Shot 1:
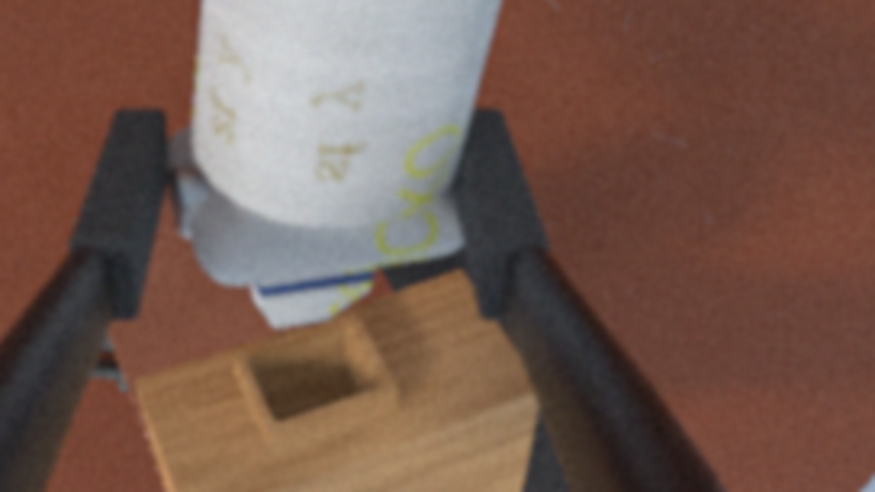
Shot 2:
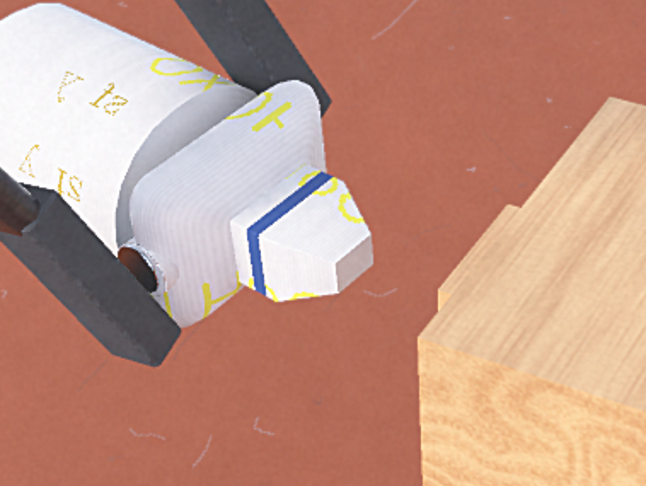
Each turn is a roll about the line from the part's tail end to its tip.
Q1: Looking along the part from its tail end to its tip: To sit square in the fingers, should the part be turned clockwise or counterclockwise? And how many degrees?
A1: 19° clockwise

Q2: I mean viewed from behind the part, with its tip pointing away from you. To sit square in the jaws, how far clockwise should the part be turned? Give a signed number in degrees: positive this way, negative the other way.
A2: 19

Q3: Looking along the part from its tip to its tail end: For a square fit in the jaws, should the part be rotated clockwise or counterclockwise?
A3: Counterclockwise

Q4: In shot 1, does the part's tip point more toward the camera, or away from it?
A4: Away
